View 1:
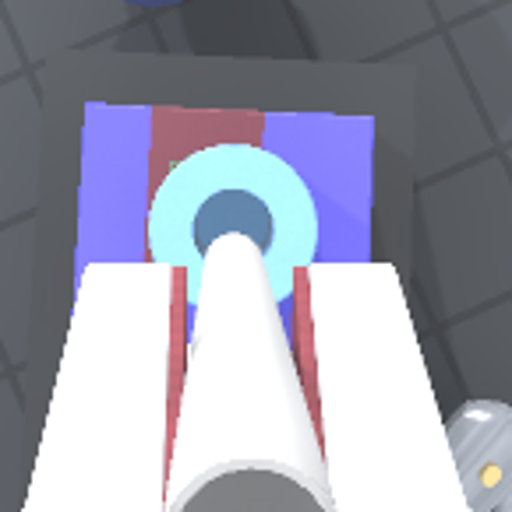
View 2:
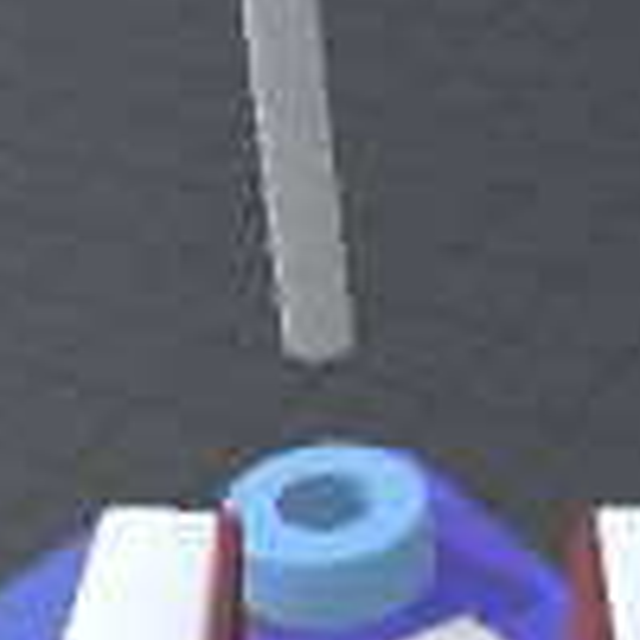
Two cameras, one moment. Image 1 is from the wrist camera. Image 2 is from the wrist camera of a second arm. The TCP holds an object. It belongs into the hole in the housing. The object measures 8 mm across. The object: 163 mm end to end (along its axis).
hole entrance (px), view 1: (233, 229)
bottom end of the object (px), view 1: (233, 262)
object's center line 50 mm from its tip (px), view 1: (236, 297)
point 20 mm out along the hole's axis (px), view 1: (234, 237)
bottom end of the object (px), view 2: (318, 342)
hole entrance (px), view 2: (325, 500)
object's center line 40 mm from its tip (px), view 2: (283, 41)
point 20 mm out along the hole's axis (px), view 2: (309, 369)
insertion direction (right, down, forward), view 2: [0.09, 0.92, 0.39]
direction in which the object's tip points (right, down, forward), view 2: [0.09, 0.92, 0.39]
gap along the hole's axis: 25.5 mm
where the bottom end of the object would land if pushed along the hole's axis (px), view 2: (338, 512)
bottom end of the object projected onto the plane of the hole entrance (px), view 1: (232, 251)

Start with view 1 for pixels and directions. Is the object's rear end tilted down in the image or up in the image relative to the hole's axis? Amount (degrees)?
0 deg

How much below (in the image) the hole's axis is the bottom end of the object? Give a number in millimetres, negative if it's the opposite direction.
+3.2

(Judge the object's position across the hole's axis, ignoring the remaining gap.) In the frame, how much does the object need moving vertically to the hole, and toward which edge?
3.2 mm, toward the top edge
